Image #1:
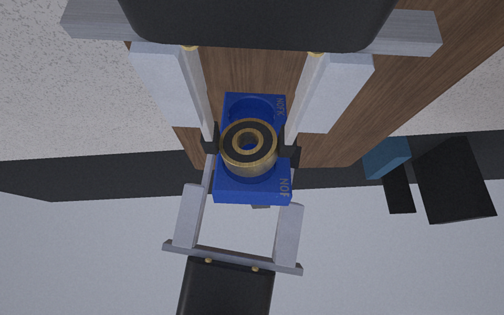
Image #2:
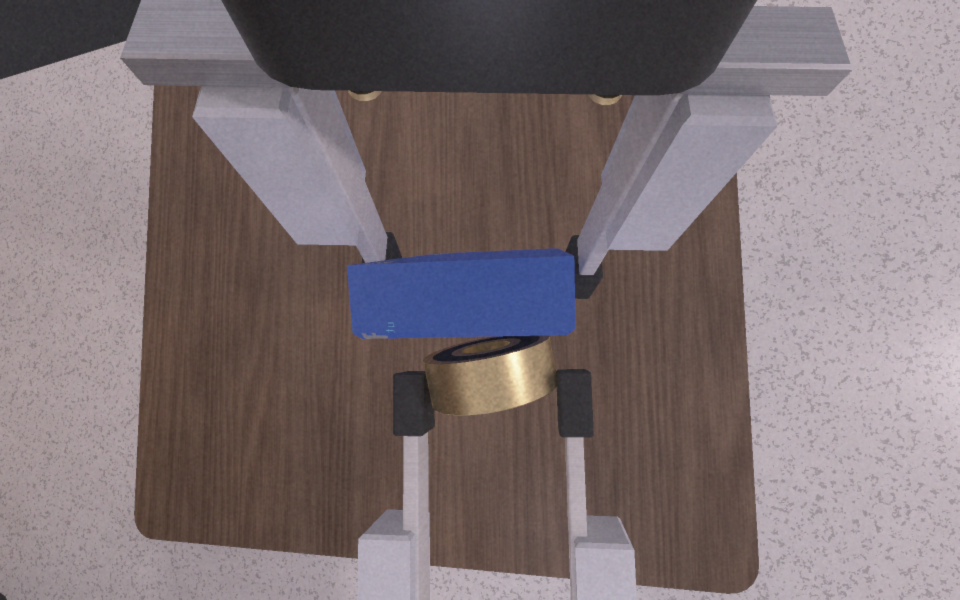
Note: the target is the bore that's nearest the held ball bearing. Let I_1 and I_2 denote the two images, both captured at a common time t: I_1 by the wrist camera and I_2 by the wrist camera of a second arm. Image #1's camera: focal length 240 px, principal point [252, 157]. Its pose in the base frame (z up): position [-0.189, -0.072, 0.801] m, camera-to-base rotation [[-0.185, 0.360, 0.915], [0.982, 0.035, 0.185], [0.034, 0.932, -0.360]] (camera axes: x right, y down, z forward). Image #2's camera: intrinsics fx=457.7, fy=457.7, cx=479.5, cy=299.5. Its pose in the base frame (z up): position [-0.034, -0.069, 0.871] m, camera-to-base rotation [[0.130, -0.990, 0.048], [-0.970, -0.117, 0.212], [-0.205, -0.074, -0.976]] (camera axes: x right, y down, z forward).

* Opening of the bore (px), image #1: [249, 158]
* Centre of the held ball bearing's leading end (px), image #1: [250, 152]
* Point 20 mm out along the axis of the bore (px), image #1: [250, 142]
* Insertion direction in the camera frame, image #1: [-0.04, 0.54, 0.84]
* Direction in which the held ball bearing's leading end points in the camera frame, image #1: [0.11, 0.51, 0.86]
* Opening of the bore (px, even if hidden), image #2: [484, 318]
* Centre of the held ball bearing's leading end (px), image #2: [486, 346]
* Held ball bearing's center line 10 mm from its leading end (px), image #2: [492, 380]
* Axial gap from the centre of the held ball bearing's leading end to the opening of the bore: 8.3 mm
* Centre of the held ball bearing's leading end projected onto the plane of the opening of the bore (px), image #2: [484, 318]
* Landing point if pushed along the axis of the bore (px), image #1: [249, 158]
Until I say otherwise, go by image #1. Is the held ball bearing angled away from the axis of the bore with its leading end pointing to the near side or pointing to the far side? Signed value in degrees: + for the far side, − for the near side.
3
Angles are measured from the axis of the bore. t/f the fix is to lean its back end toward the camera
false
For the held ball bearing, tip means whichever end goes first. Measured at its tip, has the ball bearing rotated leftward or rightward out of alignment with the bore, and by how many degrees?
Rightward, 9°
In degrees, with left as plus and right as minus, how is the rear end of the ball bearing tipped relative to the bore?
+9°
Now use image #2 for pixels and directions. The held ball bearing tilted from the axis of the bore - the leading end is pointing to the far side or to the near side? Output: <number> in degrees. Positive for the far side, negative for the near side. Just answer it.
4
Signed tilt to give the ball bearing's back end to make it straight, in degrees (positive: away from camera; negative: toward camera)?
+4°
